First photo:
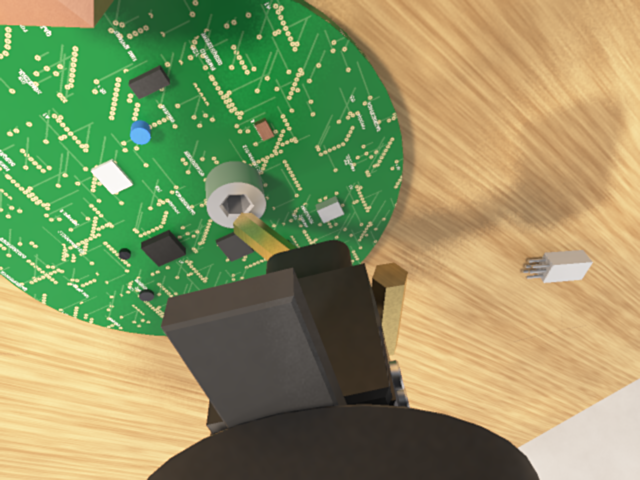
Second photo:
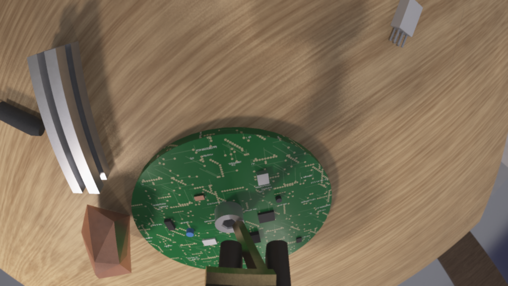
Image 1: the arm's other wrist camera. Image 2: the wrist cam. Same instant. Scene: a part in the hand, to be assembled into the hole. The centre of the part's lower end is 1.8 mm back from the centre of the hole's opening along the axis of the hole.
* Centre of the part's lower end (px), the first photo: [242, 222]
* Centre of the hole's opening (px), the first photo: [236, 206]
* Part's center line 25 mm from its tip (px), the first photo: [293, 263]
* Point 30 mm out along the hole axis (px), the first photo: [246, 277]
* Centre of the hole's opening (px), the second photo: [229, 224]
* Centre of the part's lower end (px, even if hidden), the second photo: [238, 226]
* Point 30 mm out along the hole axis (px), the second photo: [233, 267]
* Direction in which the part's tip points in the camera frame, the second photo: [-0.21, 0.00, 0.98]
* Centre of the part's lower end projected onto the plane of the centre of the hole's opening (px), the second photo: [238, 223]
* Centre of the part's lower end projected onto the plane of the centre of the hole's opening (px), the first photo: [241, 218]
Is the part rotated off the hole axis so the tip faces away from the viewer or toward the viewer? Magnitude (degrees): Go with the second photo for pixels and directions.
31° away
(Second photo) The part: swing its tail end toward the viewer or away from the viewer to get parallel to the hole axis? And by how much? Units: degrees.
31° away
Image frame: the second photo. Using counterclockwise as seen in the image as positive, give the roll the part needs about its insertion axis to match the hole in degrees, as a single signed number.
23
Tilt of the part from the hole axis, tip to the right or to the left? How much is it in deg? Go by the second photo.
5° left
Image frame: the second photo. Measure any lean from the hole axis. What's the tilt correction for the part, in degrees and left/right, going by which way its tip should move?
5° right
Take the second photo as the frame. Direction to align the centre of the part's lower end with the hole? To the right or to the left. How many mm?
5 mm left
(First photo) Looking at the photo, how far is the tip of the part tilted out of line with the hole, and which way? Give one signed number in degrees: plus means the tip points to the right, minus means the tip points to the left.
-31°
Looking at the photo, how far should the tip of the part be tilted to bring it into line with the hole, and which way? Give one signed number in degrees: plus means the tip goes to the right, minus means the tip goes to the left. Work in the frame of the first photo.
31°
